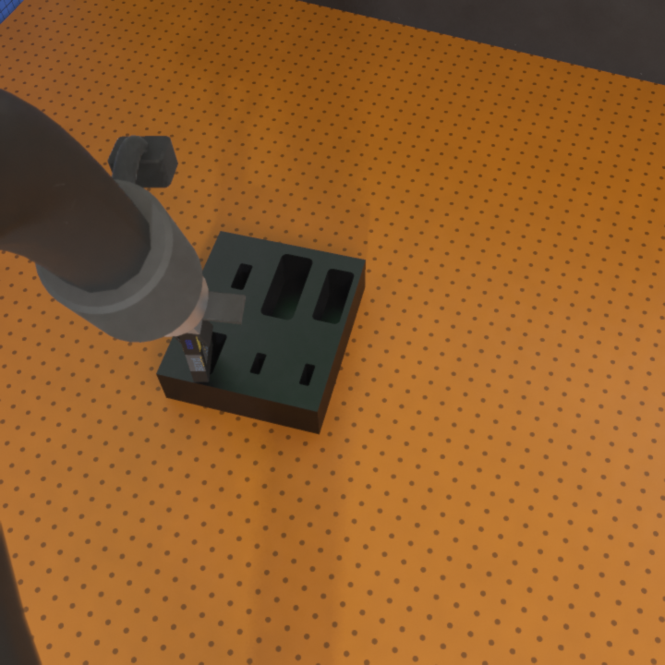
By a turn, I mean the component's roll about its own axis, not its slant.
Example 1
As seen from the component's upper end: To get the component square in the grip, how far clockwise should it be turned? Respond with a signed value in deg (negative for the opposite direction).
7.9
